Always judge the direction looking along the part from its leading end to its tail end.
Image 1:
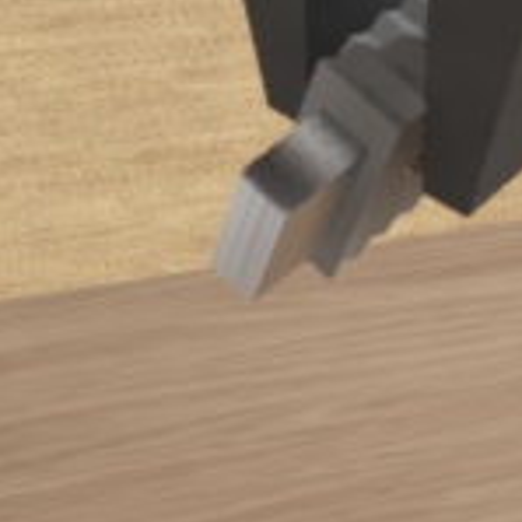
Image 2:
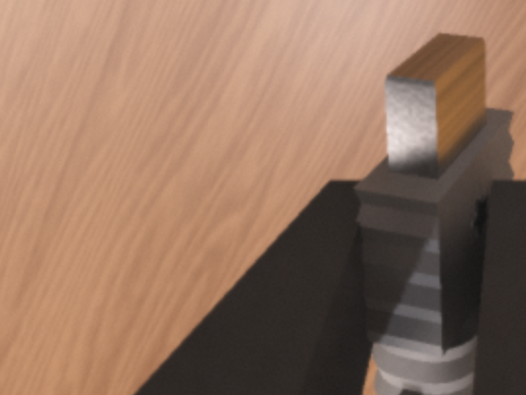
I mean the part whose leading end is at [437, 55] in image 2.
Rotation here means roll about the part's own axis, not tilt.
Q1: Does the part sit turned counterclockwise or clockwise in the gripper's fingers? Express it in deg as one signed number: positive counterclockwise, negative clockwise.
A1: -18
